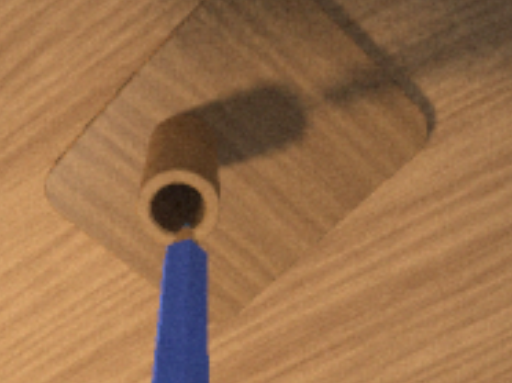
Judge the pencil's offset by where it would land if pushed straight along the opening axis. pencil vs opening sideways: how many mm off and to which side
2.2 mm, right

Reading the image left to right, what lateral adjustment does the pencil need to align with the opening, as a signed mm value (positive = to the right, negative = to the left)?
-2.2 mm

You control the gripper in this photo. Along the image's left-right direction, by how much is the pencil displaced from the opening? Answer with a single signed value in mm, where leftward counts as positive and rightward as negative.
-2.2 mm

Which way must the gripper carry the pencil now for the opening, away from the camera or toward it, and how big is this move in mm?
Away from the camera, 2.3 mm.
